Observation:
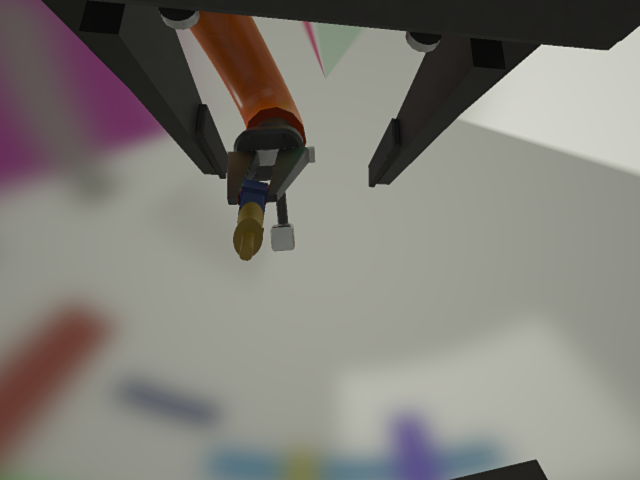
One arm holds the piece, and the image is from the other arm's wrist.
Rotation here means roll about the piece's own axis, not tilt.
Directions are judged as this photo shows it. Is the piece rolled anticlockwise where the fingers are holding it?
No
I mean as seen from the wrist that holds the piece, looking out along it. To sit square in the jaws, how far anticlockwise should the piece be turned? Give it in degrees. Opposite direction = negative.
-16
